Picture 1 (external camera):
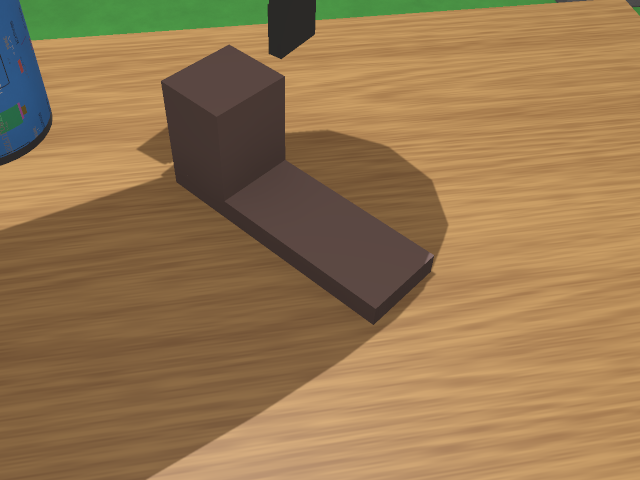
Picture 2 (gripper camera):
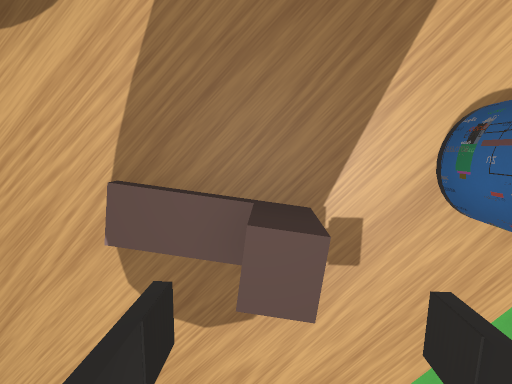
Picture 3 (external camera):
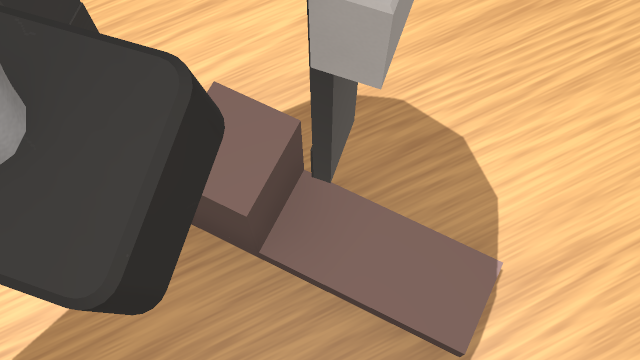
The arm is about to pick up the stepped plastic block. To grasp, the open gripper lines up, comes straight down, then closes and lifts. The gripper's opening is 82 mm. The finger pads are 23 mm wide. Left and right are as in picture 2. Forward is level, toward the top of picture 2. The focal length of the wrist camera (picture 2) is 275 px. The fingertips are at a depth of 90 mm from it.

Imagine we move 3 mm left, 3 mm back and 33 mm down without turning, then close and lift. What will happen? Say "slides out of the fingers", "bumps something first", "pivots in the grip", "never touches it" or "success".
never touches it
